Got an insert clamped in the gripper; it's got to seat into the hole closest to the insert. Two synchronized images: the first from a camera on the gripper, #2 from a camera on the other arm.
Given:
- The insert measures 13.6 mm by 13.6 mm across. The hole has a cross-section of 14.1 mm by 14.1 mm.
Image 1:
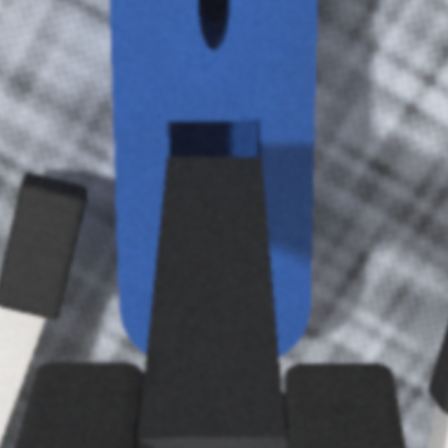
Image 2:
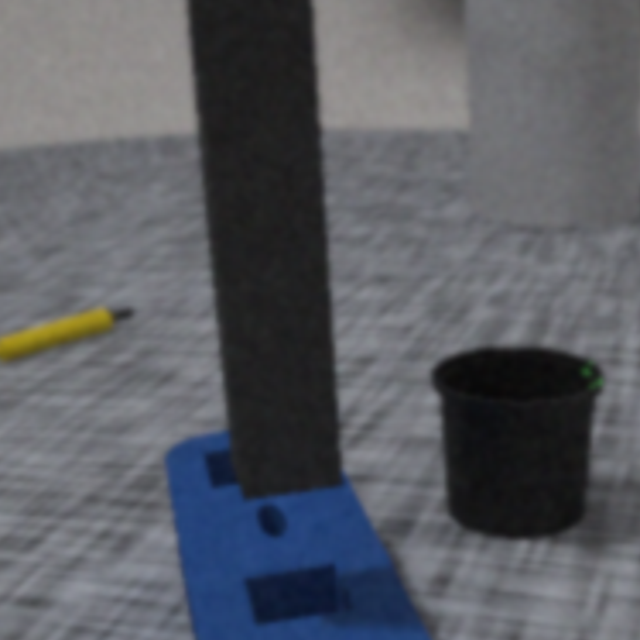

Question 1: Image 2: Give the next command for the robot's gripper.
It's lined up and straight, so push it straight in.
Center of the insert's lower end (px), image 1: (214, 202)
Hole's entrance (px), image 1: (214, 166)
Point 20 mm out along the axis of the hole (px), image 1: (214, 205)
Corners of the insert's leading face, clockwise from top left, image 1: (166, 157), (261, 156), (261, 247), (168, 247)
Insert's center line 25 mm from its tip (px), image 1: (214, 259)
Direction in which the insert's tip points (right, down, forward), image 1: [0.01, -0.43, 0.90]
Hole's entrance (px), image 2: (297, 591)
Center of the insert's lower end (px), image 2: (285, 473)
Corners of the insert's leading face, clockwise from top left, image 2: (231, 462), (324, 448), (343, 486), (243, 501)
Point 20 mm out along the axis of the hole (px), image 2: (285, 467)
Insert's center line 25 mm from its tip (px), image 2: (270, 301)
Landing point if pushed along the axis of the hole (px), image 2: (296, 591)
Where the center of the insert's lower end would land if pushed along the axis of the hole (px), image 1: (214, 166)
